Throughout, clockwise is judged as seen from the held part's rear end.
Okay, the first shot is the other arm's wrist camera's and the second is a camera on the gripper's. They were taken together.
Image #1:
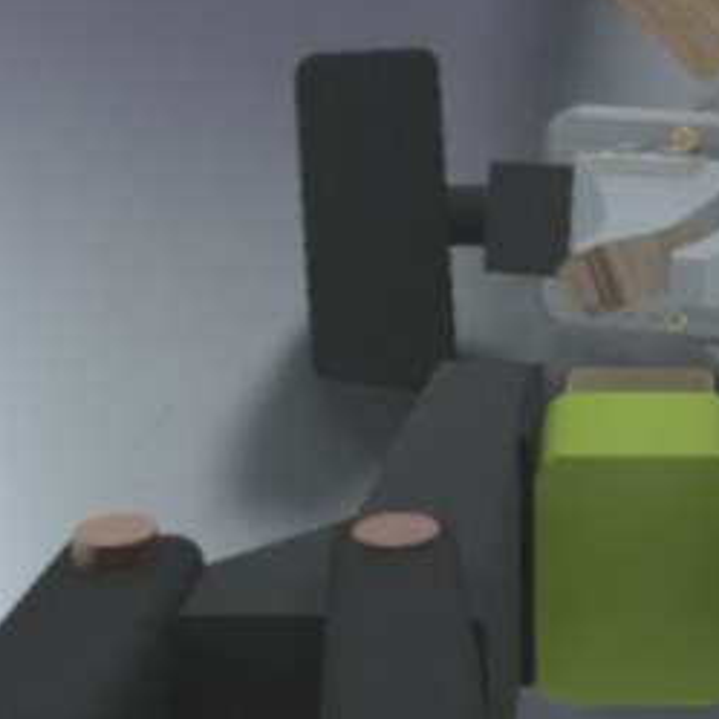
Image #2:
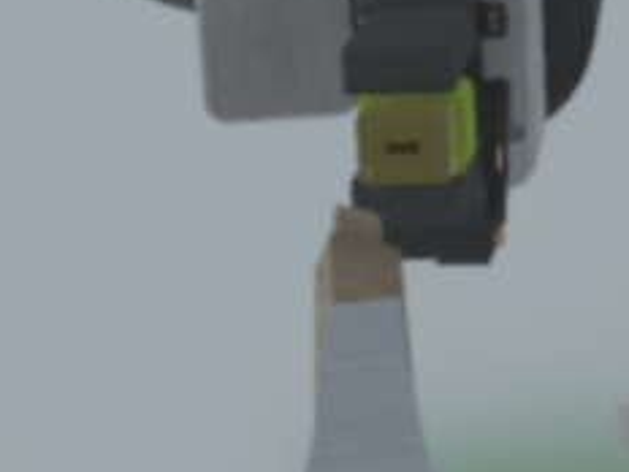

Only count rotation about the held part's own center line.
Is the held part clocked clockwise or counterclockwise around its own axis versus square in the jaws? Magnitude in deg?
26° clockwise
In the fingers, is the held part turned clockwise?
yes
